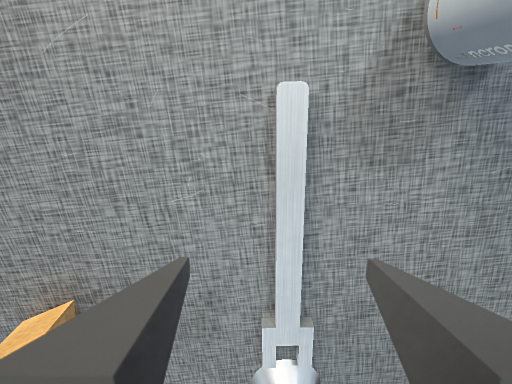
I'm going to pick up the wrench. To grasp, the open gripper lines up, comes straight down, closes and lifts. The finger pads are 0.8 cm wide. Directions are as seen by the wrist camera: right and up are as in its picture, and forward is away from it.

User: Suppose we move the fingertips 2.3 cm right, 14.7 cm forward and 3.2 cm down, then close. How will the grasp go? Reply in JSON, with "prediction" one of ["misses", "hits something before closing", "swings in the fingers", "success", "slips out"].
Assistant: {"prediction": "success"}

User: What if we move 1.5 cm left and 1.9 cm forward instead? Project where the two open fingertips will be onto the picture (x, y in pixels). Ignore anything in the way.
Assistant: (166, 254) and (316, 256)

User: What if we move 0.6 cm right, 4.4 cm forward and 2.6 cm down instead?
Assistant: (219, 292) and (346, 294)
